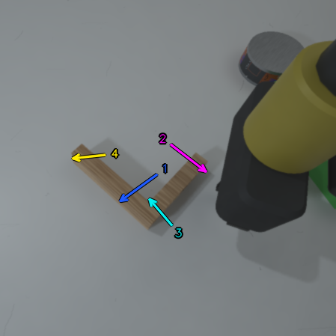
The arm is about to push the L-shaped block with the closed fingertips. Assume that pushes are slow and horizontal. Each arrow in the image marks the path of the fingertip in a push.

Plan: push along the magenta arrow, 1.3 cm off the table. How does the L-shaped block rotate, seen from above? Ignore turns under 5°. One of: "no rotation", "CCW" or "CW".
CW
